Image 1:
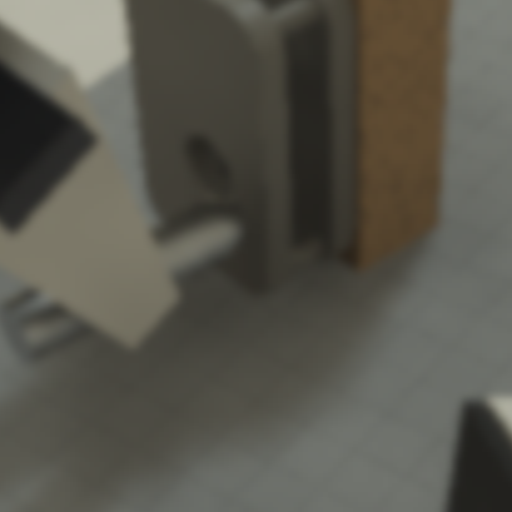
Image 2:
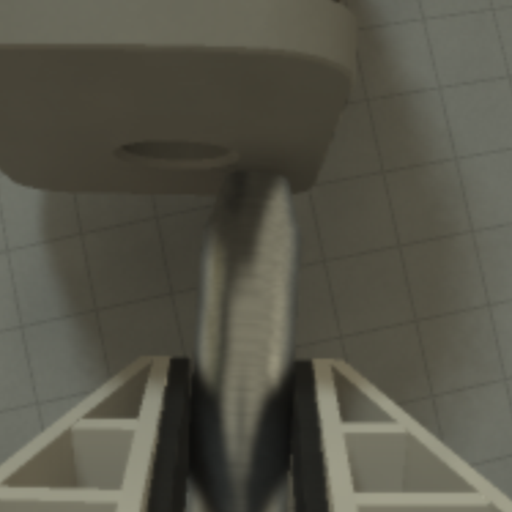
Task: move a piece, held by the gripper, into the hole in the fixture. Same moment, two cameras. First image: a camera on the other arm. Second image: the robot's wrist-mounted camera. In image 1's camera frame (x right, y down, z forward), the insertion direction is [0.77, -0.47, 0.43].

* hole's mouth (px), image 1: [208, 169]
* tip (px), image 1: [236, 218]
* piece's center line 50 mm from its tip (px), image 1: [29, 326]
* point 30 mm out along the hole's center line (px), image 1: [90, 231]
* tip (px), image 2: [256, 177]
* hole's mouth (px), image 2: [176, 155]
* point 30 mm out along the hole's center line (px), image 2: [168, 395]
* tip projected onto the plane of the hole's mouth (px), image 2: [257, 168]
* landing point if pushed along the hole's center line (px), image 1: [241, 216]

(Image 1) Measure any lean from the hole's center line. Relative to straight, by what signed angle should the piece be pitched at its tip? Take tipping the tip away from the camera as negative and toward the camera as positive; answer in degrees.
-2°

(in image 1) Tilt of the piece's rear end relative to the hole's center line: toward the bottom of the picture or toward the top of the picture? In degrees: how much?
up, 1°

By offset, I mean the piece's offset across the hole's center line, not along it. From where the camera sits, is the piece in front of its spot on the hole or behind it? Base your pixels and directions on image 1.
in front
